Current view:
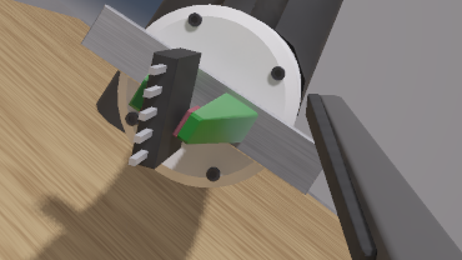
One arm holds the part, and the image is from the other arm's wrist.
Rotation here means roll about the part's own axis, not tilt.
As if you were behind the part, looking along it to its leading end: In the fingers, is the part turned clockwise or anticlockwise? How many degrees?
19° clockwise
